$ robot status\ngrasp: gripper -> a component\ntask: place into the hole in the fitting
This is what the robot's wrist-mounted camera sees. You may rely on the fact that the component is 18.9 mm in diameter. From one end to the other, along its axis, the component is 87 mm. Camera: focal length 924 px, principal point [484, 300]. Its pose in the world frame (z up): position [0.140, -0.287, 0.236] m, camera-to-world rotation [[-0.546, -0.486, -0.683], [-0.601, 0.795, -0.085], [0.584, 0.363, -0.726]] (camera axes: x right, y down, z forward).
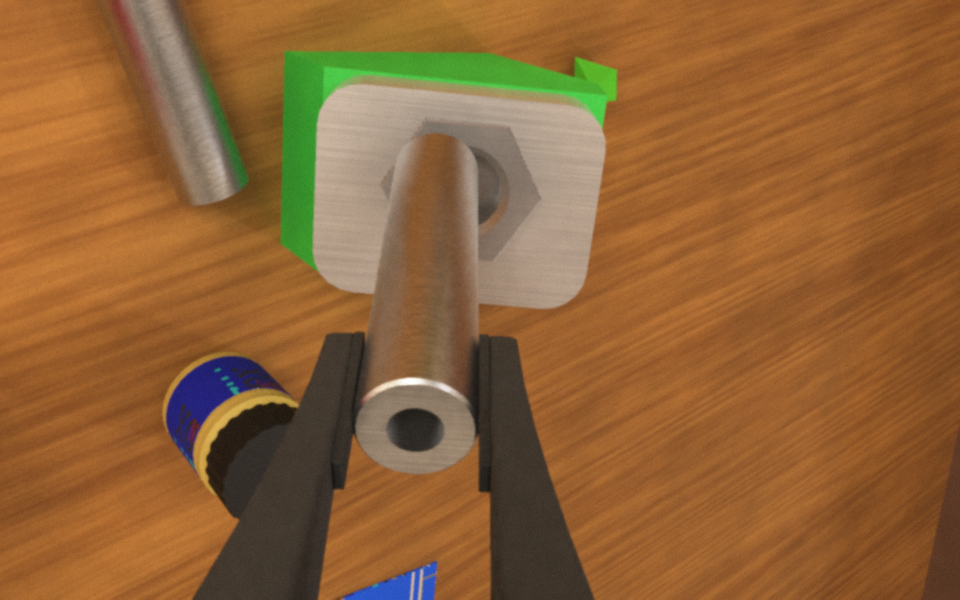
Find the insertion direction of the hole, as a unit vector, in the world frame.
[-0.44, -0.37, -0.82]

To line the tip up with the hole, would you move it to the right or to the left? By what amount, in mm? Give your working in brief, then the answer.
Tip at [436, 171], hole at [461, 193]
Gap along the axis ≈ 14.9 mm
Pushed straight in, it lands at [438, 156]
Its miss has a component of 22.2 px to the left
Scale that way ≈ 4.1 px/mm
Offset = 22.2 / 4.1 = 5.4 mm
=> 5.4 mm right

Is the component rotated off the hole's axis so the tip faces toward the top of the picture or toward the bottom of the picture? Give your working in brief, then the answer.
Tip at [436, 171]
50 mm back along its center line: [426, 292]
If it were straight, that would be at [427, 243]
The difference has a component of 51.0 px toward the bottom of the picture
At about 5.22 px/mm, that's 51.0 / 5.22 = 9.8 mm
Its back end leans asin(9.8 / 50) = 11° that way, so its tip points toward the top of the picture
=> up

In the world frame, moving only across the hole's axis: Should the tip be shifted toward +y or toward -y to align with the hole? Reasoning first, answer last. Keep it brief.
Move to the right ≈ 5.4 mm, along [-0.55, -0.61, 0.57]
Move toward the bottom of the picture ≈ 9.3 mm, along [-0.71, 0.70, 0.06]
y: 5.4 × -0.61 + 9.3 × 0.7 = 3.2 mm
=> +y

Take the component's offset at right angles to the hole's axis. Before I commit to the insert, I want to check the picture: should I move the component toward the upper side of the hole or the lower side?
Move it toward the lower side in the picture.

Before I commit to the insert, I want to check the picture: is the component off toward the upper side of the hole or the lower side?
It's off toward the upper side in the picture.

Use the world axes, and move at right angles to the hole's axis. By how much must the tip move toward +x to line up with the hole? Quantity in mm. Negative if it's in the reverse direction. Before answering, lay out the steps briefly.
Move to the right ≈ 5.4 mm, along [-0.55, -0.61, 0.57]
Move toward the bottom of the picture ≈ 9.3 mm, along [-0.71, 0.70, 0.06]
x: 5.4 × -0.55 + 9.3 × -0.71 = -9.6 mm
=> -9.6

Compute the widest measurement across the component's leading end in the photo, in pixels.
83

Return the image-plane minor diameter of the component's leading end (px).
75

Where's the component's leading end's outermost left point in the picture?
[394, 171]

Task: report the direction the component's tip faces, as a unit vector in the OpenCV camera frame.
[-0.01, -0.56, 0.83]

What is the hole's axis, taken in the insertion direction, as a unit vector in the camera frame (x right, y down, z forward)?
[-0.02, -0.38, 0.92]

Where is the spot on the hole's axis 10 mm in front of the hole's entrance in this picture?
[460, 204]

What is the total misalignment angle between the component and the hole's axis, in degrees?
11
